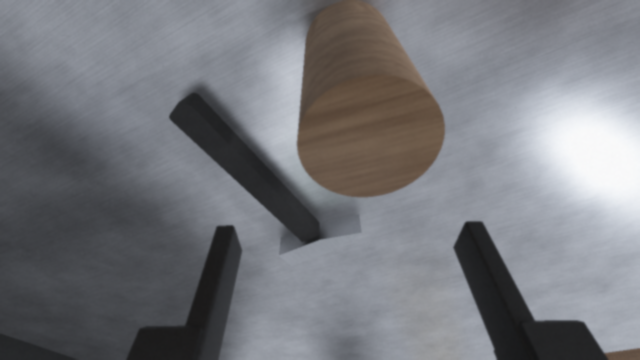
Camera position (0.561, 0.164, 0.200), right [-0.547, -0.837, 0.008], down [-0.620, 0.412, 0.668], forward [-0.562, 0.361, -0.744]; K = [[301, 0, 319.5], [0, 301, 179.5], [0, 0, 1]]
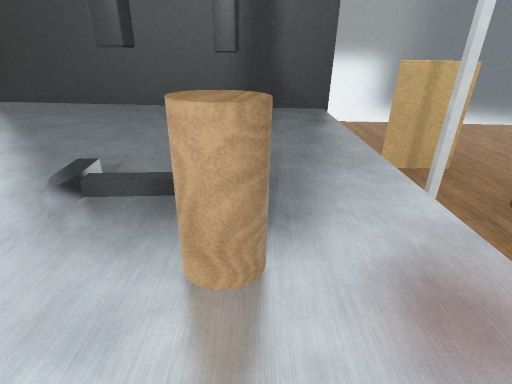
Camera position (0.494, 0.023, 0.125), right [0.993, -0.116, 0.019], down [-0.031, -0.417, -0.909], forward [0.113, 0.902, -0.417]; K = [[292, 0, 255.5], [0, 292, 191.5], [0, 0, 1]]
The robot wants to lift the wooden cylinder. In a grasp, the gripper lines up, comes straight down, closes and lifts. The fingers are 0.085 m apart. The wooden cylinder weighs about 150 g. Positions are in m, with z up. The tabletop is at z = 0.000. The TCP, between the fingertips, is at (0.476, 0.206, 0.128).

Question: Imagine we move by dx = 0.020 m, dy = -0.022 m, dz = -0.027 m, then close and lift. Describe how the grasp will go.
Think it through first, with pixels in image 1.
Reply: Open fingertips: (258, 138) and (475, 134)
Their height above the table: 0.101 m
Way in: clear.
The fingers overlap it by 0.006 m from their tips.
Width at the pads: 0.055 m
Once gripped, the pads press on it head-on.
Weight: about 150 g
Center of mass: (356, 85), 0.000 m horizontally from the middle of where it's gripped
The pads can hold that.
Answer: It's held firmly, and lifts cleanly.

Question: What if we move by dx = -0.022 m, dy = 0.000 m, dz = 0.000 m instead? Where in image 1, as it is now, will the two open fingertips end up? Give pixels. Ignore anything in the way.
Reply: (274, 263) and (472, 260)

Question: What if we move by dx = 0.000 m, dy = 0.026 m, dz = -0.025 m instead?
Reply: (209, 214) and (385, 211)

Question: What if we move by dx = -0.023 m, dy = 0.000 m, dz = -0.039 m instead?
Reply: (283, 200) and (445, 198)

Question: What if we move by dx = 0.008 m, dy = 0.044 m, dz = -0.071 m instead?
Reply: (198, 159) and (339, 157)
